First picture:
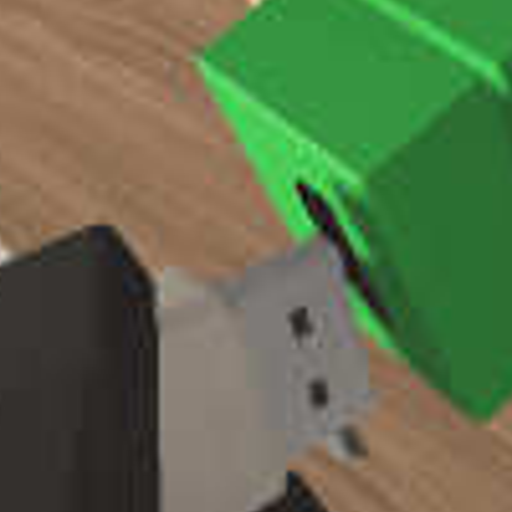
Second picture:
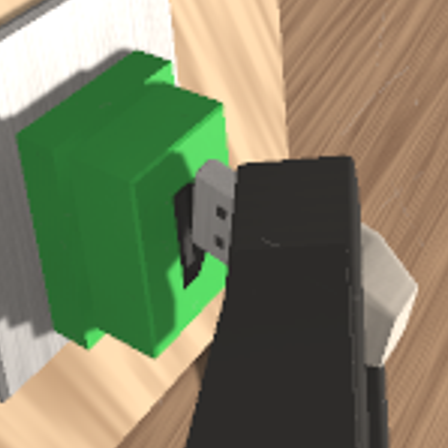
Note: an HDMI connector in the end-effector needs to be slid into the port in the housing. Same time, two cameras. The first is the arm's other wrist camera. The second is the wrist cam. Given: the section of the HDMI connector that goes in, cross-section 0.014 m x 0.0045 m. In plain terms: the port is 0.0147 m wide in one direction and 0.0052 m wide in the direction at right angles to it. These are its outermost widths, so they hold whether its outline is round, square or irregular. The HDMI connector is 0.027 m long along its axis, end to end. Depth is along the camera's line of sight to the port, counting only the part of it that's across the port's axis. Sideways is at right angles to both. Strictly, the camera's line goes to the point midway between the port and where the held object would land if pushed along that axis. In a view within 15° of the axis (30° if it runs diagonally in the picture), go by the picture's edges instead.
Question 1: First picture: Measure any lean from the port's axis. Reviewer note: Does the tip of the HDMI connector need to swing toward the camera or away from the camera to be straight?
The tip needs to swing 12° toward the camera.
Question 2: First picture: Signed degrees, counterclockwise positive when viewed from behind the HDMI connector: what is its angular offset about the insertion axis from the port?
+9
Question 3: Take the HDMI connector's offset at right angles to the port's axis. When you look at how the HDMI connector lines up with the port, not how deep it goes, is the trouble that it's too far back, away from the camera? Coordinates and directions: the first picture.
Yes
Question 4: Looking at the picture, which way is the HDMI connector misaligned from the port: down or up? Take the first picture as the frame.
Down
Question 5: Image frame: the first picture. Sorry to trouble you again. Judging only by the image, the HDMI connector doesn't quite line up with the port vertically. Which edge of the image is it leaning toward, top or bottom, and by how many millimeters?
Bottom, 3.4 mm
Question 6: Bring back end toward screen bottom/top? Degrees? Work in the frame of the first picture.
Toward screen bottom, 11°
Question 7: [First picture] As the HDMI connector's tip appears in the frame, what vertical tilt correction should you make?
Tip tilted up
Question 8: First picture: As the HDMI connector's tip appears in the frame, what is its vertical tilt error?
Tip tilted down
